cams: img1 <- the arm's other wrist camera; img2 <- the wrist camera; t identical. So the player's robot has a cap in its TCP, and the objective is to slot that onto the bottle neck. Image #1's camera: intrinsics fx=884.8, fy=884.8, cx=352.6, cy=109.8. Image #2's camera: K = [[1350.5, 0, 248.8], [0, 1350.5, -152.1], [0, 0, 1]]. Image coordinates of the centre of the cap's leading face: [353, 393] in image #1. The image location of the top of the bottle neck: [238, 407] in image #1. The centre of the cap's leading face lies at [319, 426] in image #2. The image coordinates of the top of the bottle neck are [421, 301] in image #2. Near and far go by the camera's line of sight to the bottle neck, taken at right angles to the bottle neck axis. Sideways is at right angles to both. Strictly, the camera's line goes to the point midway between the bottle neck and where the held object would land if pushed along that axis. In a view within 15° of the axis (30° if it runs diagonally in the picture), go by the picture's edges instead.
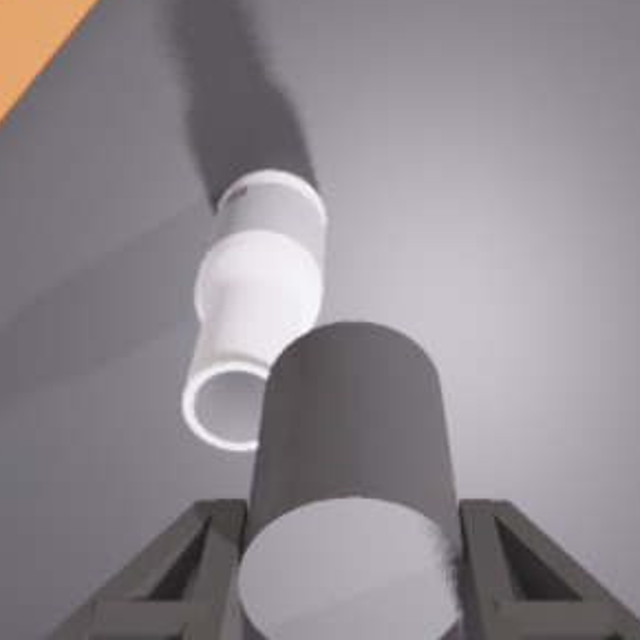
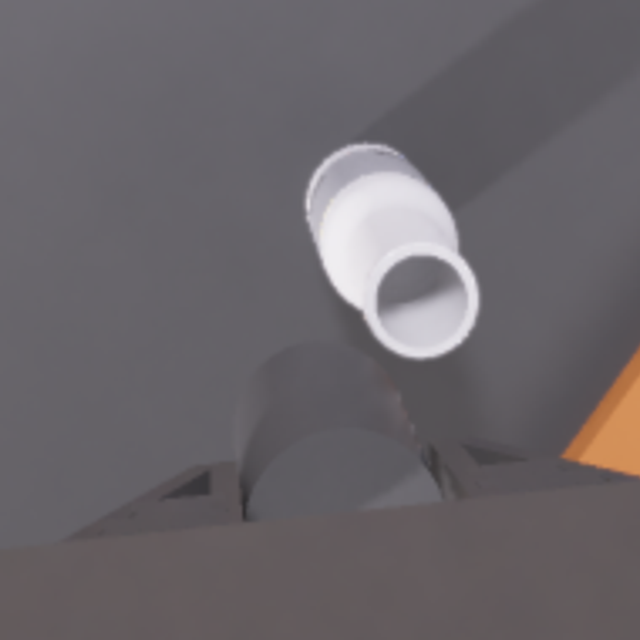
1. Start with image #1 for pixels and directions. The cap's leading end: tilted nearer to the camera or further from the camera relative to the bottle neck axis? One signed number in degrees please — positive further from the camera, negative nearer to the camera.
0
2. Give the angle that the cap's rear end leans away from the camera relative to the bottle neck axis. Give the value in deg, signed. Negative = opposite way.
0
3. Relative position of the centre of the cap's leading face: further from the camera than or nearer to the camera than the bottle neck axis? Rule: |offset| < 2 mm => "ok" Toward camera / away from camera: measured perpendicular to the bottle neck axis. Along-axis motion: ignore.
nearer
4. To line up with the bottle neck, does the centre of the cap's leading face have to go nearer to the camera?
no
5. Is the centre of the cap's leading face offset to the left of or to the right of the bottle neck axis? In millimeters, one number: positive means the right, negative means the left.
12.4
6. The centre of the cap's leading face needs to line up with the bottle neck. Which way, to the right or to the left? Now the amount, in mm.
left, 12.4 mm
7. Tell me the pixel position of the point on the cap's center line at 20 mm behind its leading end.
[353, 553]
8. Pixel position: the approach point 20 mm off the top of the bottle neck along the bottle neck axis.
[212, 549]
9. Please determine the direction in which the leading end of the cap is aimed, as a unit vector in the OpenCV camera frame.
[0.00, -0.37, 0.93]
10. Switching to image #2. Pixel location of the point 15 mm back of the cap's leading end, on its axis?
[335, 490]
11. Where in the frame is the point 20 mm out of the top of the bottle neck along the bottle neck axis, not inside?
[457, 364]
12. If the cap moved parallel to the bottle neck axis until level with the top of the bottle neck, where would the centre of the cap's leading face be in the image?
[311, 394]
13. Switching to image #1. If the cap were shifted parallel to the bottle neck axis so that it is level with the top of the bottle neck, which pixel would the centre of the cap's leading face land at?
[353, 341]
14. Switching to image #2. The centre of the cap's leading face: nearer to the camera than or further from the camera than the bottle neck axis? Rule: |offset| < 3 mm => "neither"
further
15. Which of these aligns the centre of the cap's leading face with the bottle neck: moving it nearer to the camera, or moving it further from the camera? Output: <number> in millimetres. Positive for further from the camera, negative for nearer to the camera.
-5.0
